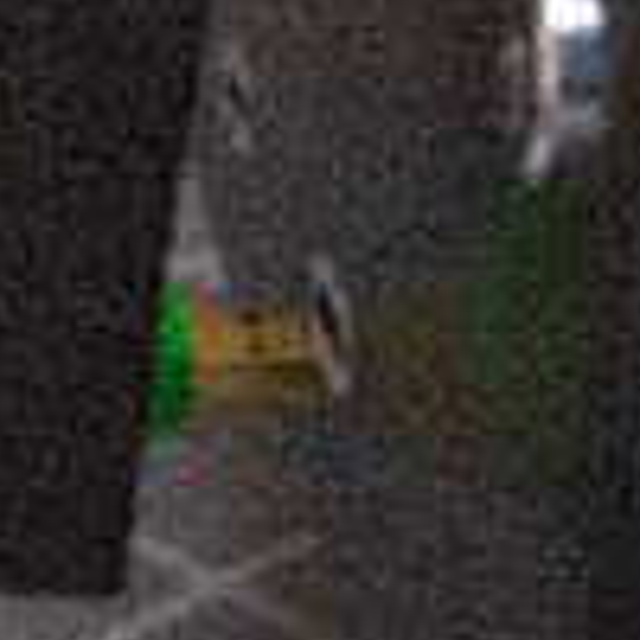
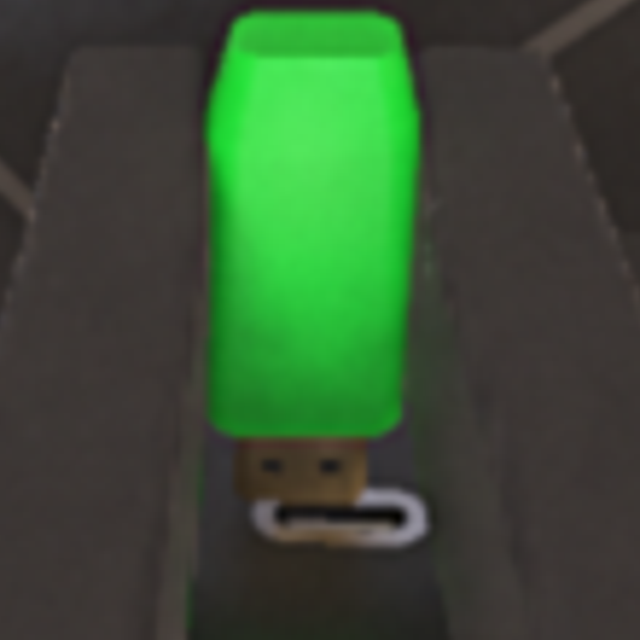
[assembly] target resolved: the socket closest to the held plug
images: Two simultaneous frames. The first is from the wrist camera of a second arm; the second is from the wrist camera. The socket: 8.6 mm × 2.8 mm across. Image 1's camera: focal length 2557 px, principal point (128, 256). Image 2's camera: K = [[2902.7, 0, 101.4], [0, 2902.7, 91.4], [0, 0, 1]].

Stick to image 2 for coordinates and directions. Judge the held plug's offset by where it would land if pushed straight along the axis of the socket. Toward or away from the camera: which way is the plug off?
Away from the camera
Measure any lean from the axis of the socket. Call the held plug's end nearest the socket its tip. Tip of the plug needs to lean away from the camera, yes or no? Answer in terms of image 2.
No
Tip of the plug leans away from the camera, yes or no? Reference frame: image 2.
Yes
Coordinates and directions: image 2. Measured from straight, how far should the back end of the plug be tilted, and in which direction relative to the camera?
4°, away from the camera
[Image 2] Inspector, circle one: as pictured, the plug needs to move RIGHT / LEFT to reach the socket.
Right
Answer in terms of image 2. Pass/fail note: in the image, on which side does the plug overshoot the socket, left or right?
Left
